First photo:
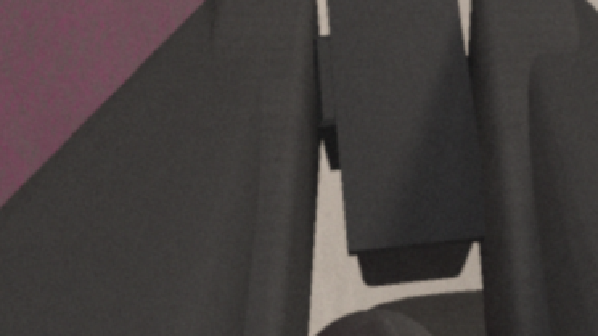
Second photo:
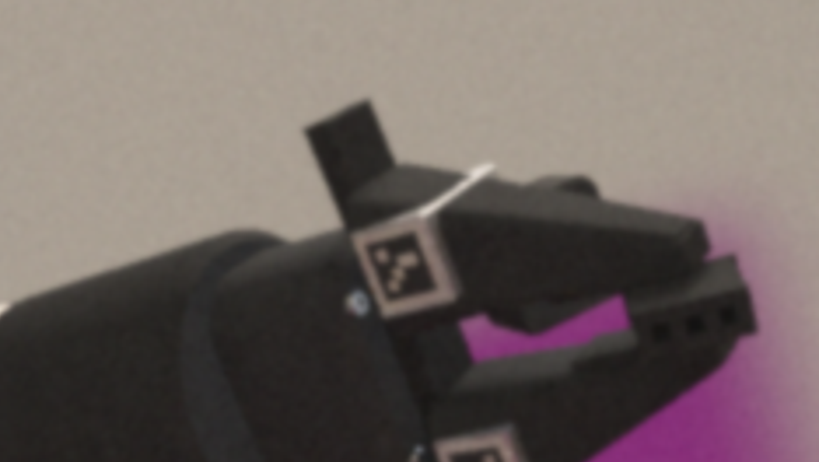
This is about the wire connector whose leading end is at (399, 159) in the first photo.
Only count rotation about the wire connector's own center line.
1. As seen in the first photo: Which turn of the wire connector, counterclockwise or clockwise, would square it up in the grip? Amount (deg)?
clockwise, 5.5°
